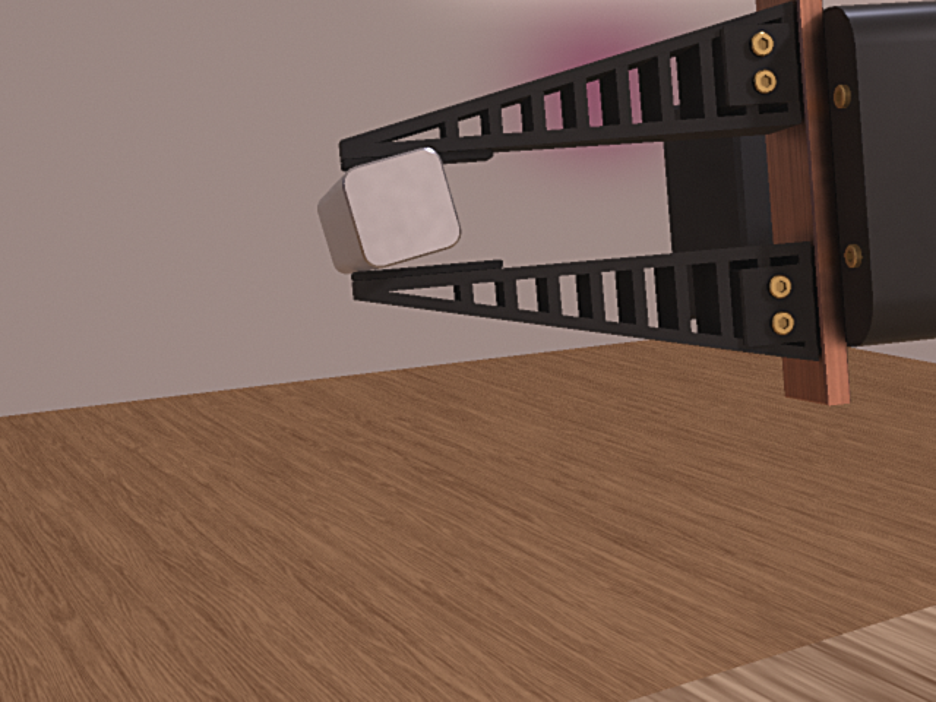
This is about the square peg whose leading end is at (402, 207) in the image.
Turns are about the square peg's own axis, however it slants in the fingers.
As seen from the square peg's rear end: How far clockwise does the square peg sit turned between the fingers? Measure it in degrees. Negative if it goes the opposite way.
11
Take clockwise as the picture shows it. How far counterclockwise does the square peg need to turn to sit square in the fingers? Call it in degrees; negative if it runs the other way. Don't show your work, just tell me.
-11
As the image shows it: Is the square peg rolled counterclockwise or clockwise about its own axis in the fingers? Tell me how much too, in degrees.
11° counterclockwise
